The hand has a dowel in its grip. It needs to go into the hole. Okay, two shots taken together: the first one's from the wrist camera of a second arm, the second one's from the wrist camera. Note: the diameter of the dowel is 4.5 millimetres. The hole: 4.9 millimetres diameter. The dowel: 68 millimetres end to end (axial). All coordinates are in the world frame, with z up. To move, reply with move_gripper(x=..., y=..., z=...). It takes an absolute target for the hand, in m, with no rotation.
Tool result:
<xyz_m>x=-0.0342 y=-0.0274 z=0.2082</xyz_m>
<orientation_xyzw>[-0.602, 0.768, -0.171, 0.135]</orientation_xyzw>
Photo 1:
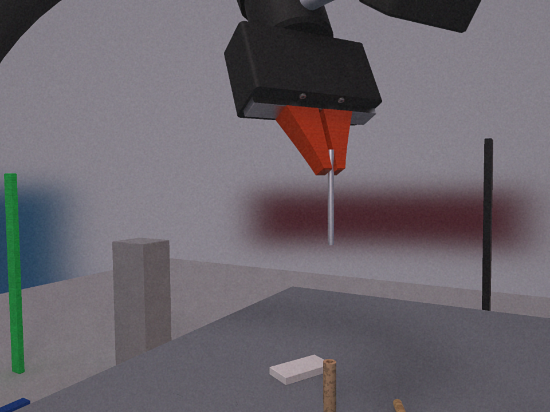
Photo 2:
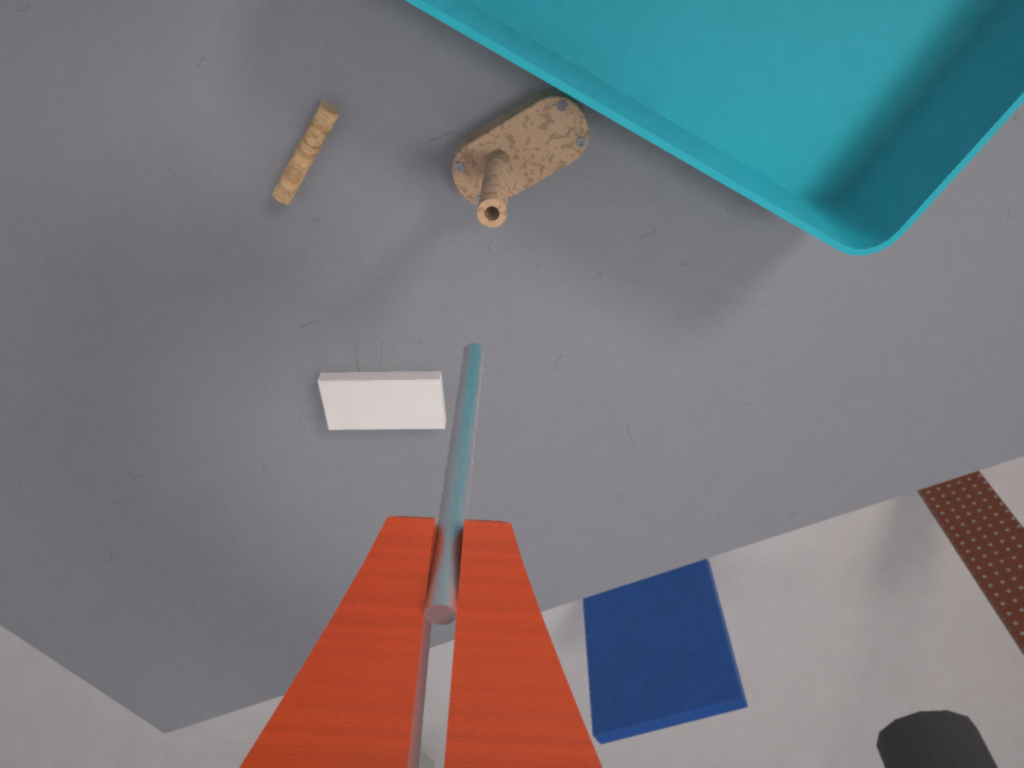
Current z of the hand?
0.2082
